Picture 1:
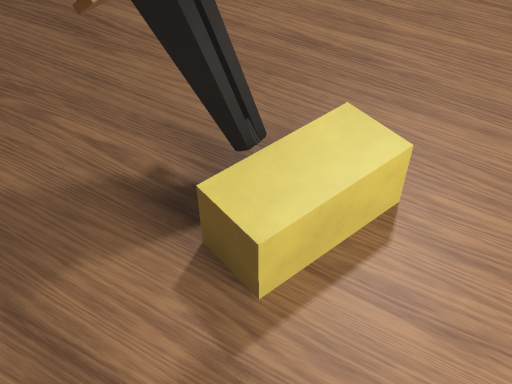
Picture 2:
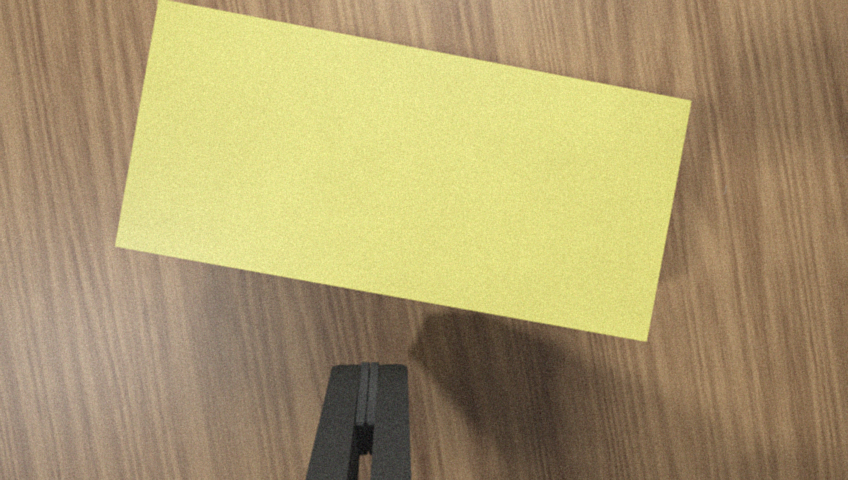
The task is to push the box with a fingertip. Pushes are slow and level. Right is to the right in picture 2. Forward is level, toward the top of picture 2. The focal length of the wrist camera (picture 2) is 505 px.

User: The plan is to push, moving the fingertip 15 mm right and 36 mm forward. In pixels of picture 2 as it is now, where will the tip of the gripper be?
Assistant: [435, 230]

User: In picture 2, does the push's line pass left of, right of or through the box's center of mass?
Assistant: Right of it

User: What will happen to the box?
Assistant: It slides, and turns counterclockwise by about 15° (seen from above).

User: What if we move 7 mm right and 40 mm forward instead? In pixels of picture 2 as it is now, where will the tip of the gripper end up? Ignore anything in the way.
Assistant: [401, 212]

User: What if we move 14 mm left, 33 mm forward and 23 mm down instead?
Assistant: [327, 241]

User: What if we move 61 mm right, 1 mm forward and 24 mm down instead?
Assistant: [586, 349]

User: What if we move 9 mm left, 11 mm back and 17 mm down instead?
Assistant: [344, 401]
